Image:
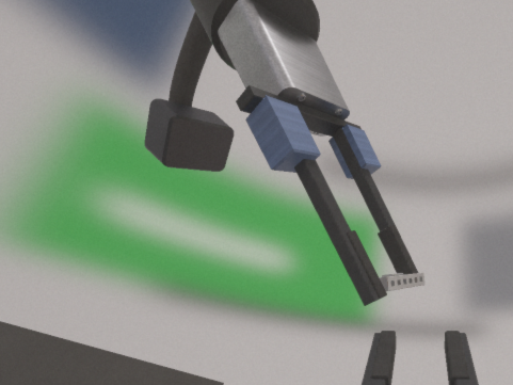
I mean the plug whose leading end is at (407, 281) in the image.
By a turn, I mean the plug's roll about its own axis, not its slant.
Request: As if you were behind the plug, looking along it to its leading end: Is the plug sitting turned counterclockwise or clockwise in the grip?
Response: counterclockwise
